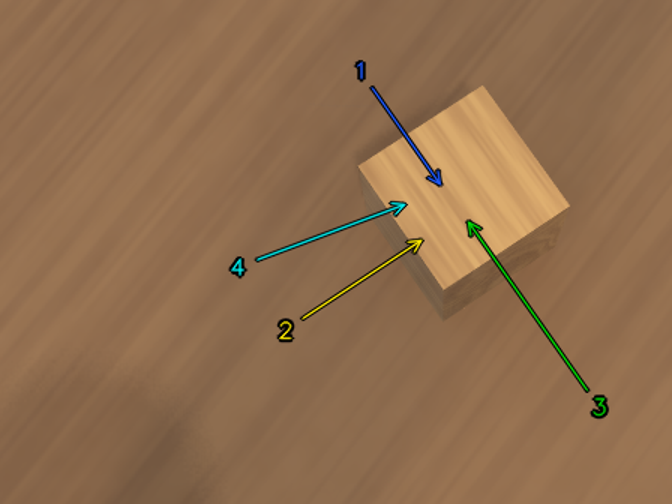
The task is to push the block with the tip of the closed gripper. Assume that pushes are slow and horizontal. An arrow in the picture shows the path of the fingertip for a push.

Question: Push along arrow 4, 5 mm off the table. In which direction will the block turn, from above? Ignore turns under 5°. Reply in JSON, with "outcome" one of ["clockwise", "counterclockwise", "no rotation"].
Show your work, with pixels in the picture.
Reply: The push goes from [257, 259] to [404, 204].
In the picture, it goes mostly right.
The center of mass is at [461, 208]. Projected to the push's height, it's at [460, 223].
The push's line passes above the center of mass.
Pushing right, above the center of mass, turns it clockwise.
Answer: {"outcome": "clockwise"}
